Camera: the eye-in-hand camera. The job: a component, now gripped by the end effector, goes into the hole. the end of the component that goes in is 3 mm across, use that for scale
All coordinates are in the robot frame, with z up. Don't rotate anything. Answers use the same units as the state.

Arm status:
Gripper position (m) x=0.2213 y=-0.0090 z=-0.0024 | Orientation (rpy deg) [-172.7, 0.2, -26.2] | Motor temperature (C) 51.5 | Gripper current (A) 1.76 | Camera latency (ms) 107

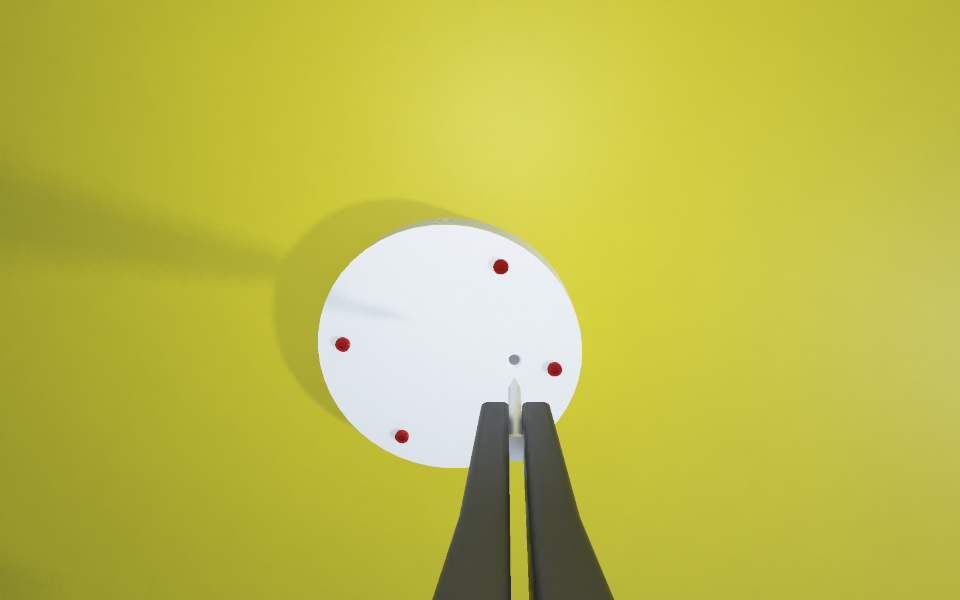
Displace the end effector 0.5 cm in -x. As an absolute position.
x=0.2163 y=-0.0090 z=-0.0024
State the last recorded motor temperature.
51.5 C
